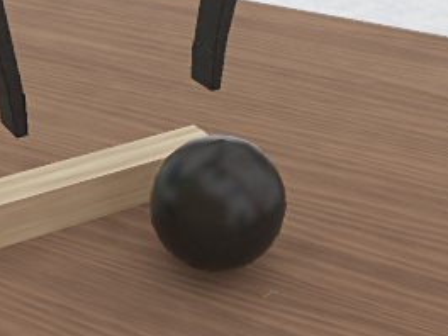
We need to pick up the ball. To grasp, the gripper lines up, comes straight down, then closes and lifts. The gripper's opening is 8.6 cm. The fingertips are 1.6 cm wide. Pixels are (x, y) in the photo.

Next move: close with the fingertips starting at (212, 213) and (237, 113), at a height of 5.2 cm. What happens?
It slips out of the fingers as they lift.
